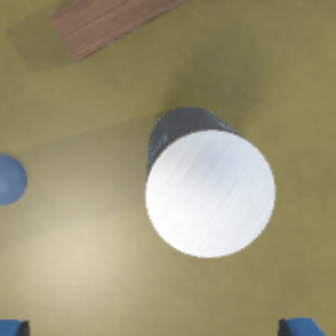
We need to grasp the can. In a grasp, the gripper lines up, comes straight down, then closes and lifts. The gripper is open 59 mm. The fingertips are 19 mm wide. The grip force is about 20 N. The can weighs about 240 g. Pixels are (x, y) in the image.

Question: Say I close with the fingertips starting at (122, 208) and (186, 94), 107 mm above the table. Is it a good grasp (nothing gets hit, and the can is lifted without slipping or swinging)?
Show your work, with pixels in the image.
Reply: Way in: clear.
The fingers overlap it by 27 mm from their tips.
They meet a corner or a slope.
That's too steep for friction to hold.
Answer: No
